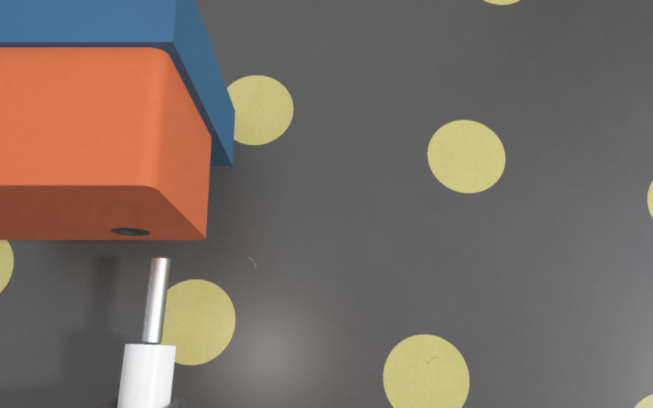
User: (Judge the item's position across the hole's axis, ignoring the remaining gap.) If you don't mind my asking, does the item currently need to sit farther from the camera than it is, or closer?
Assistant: closer
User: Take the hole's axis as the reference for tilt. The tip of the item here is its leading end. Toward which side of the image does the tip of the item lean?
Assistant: Right
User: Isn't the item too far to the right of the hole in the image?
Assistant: Yes
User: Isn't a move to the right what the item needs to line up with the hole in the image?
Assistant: No
